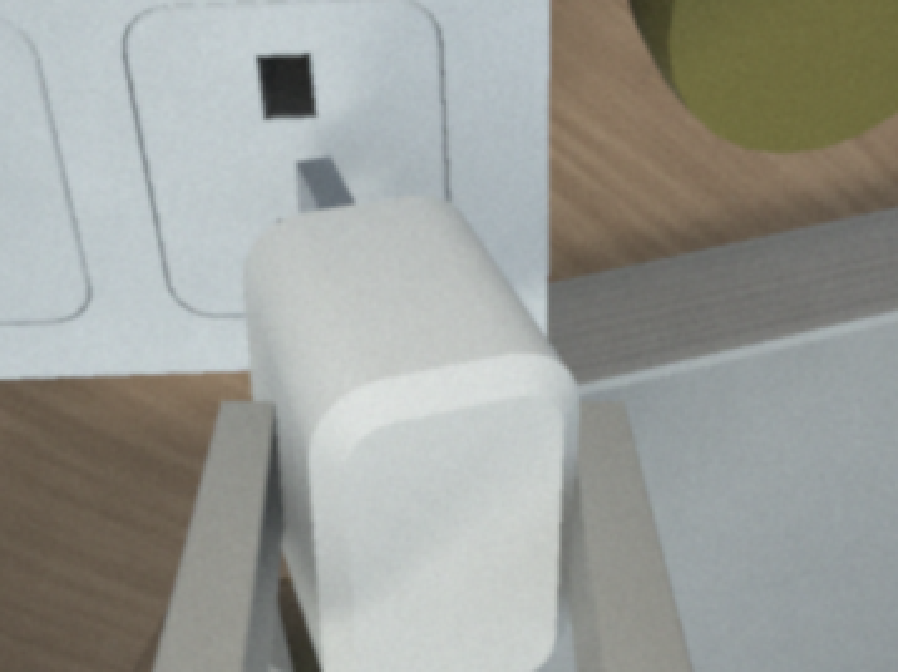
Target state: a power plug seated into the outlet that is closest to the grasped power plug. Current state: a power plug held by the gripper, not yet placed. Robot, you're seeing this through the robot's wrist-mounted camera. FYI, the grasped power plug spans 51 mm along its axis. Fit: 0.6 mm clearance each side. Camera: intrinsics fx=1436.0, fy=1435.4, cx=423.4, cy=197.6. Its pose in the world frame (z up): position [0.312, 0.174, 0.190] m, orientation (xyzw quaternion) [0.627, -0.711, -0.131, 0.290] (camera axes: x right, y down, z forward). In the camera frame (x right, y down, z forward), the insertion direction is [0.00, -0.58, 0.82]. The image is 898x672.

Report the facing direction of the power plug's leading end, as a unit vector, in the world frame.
[-0.09, 0.05, -0.99]
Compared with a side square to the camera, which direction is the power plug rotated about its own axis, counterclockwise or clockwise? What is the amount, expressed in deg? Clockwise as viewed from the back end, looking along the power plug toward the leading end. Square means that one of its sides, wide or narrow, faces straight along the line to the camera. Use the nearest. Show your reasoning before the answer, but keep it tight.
Across its leading end, its midline runs from (301, 267) to (335, 261)
Square to the camera, that would run from (302, 272) to (334, 257)
So it's rolled about 18° clockwise
Answer: clockwise, 18°
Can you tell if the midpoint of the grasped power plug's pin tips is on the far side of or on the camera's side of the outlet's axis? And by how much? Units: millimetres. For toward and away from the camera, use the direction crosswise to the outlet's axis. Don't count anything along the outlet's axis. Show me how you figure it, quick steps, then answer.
Leading end at (318, 264), outlet at (296, 169)
Gap along the axis ≈ 4.0 mm
Pushed straight in, it lands at (320, 244)
Its miss has a component of 71.4 px away from the camera
Scale that way ≈ 6.95 px/mm
Offset = 71.4 / 6.95 = 10.3 mm
Answer: far side, 10.3 mm
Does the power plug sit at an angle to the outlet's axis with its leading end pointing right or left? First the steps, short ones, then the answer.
Leading end at (318, 264)
50 mm back along its center line: (452, 551)
If it were straight, that would be at (285, 614)
The difference has a component of 158.2 px right
At about 11.38 px/mm, that's 158.2 / 11.38 = 13.9 mm
Its back end leans asin(13.9 / 50) = 16° that way, so its leading end points left
Answer: left
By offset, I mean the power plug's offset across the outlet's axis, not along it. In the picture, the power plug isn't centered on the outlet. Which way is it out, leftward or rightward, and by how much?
Rightward, 3.7 mm
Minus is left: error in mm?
3.7 mm
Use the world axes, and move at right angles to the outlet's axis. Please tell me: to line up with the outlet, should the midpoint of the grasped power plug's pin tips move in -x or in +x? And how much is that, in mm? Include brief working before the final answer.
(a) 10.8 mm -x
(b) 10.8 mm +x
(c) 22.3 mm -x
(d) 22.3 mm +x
Move right ≈ -3.7 mm, along [-0.18, -0.95, 0.24]
Move away from the camera ≈ -10.3 mm, along [-0.98, 0.17, -0.04]
x: -3.7 × -0.18 + -10.3 × -0.98 = 10.8 mm
Answer: b
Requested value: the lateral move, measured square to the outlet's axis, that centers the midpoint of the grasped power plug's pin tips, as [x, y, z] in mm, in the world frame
[10.8, 1.7, -0.4]
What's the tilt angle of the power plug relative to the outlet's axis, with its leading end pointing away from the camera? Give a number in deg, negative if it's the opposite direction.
9
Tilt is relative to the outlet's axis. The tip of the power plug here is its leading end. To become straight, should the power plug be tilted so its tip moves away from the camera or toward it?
It should be tilted so its tip moves toward the camera.
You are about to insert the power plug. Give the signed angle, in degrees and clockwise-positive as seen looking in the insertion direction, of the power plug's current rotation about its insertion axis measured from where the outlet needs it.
+3°
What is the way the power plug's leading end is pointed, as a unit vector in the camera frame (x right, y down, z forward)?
[-0.30, -0.46, 0.84]
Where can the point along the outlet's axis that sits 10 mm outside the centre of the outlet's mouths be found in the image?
(290, 221)
